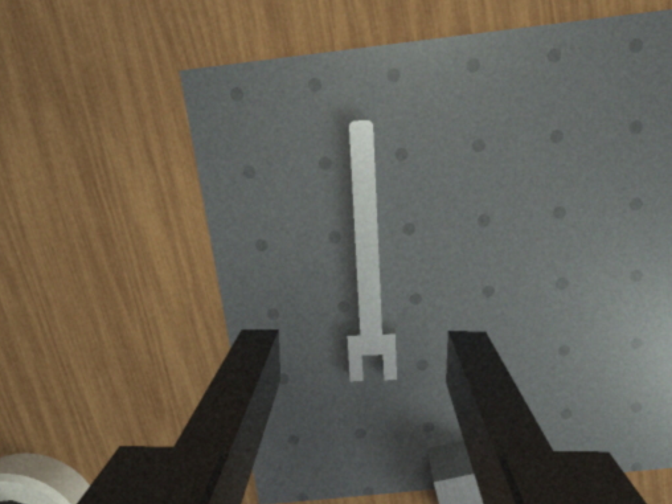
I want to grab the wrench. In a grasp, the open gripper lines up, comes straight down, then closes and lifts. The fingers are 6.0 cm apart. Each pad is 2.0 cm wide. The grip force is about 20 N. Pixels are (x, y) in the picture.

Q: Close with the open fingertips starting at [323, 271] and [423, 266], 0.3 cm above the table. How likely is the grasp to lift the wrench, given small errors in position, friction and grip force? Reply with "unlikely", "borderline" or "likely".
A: likely
